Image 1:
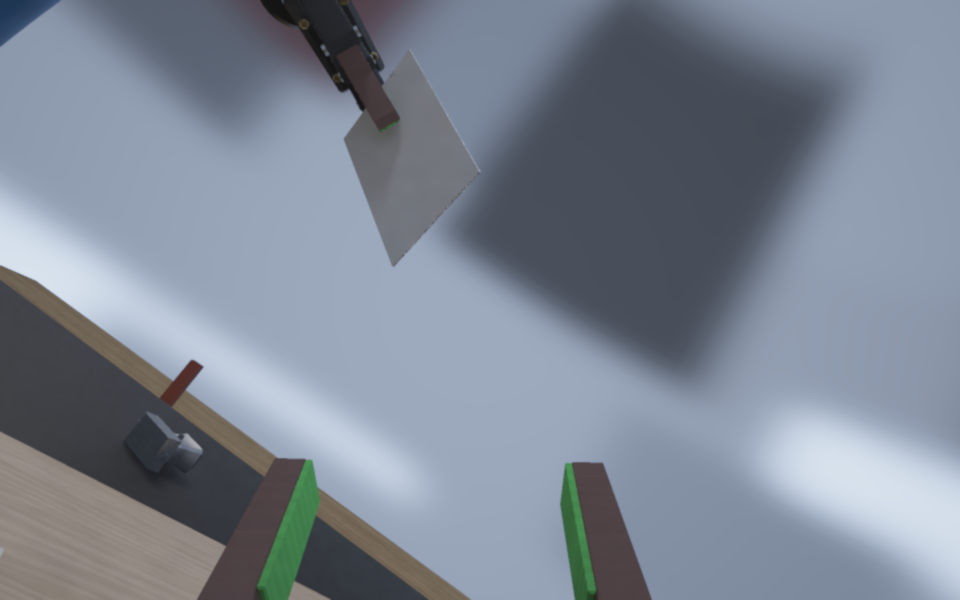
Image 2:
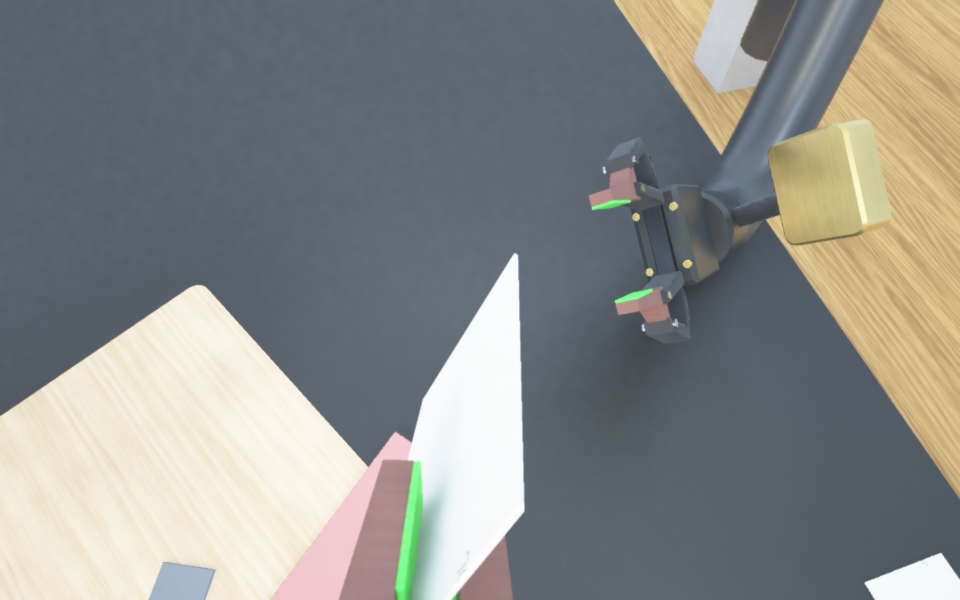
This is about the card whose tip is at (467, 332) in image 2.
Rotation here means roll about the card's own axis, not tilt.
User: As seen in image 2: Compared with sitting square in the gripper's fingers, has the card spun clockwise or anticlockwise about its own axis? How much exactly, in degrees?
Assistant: clockwise, 28°
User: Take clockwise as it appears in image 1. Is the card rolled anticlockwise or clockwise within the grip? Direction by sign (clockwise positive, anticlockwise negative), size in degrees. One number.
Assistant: -28
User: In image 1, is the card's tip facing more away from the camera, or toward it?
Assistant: toward
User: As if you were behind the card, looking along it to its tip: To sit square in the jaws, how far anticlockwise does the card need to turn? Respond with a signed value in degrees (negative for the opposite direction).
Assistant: 28
